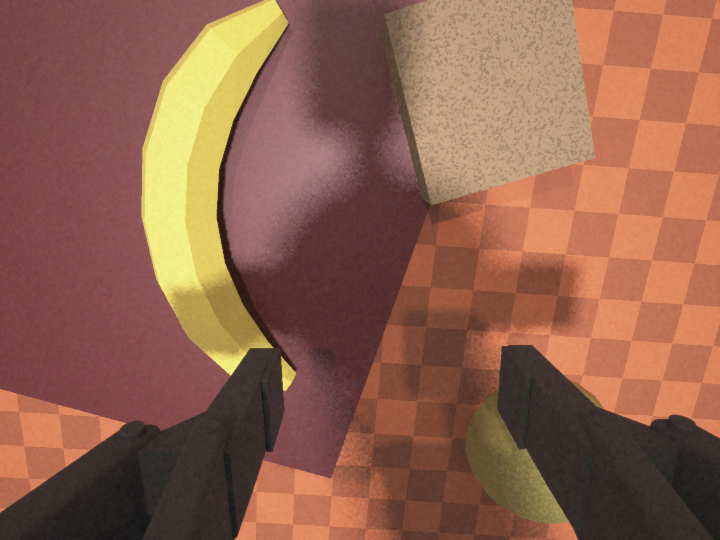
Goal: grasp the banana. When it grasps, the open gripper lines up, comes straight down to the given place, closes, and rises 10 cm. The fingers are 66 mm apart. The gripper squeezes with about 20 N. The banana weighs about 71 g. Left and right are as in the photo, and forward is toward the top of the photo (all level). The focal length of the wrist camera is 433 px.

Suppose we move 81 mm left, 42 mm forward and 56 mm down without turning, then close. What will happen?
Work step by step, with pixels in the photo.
Open fingertips: (102, 217) and (264, 215)
Their height above the table: 8 mm
Way in: clear.
The fingers overlap it by 17 mm from their tips.
Width at the pads: 30 mm
Once gripped, the pads press on it about 5° from head-on.
Weight: about 71 g
Center of mass: (204, 217), 10 mm horizontally from the middle of where it's gripped
The pads can hold that.
Answer: It's held firmly, and lifts cleanly.

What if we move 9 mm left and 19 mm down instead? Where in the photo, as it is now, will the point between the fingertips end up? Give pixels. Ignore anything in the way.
(360, 352)

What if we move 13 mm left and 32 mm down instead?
(351, 336)

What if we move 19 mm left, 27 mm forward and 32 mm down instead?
(332, 266)

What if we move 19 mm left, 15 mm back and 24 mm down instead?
(334, 384)
